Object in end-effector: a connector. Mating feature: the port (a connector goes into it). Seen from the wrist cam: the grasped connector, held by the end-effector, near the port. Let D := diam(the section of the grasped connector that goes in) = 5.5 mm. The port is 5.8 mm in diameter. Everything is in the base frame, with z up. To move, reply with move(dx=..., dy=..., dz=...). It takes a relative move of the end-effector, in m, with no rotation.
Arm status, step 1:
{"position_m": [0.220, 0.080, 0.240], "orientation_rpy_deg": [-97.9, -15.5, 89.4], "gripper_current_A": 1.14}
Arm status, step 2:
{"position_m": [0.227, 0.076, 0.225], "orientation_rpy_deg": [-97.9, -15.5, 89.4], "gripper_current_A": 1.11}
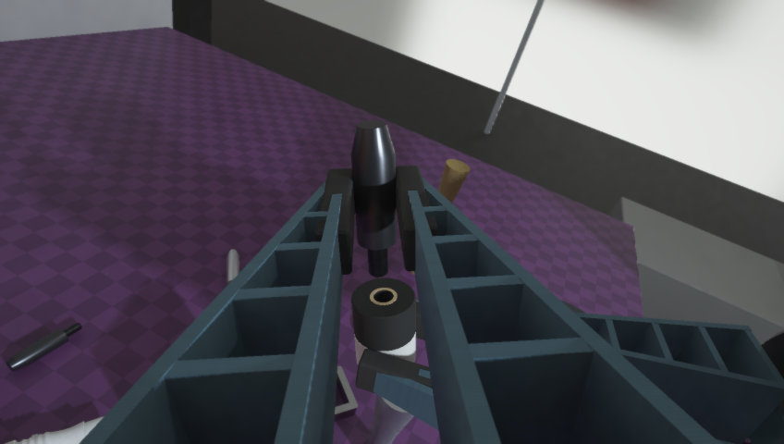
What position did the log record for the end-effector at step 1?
[0.220, 0.080, 0.240]
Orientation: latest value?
[-97.9, -15.5, 89.4]
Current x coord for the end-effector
0.227 m
